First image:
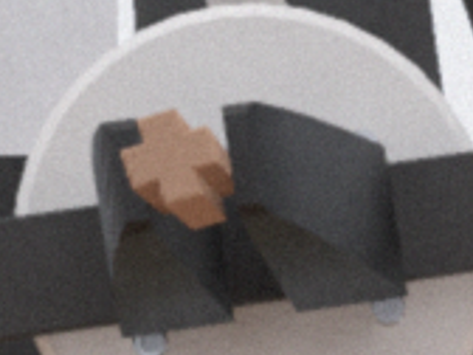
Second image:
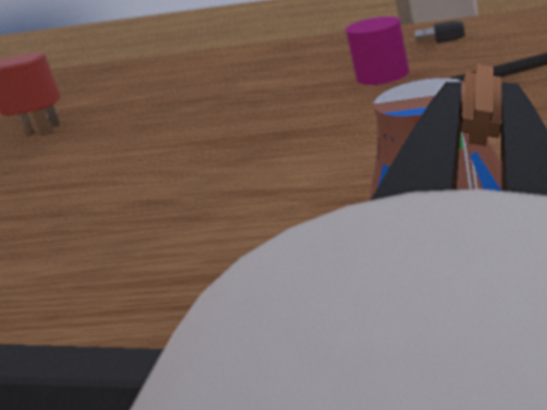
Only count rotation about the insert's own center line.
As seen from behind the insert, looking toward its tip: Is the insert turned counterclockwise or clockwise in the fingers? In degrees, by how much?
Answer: clockwise, 9°
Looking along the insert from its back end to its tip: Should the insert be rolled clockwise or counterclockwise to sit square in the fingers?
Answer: counterclockwise
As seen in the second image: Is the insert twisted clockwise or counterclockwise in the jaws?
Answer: clockwise
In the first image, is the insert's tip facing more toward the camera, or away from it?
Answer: toward
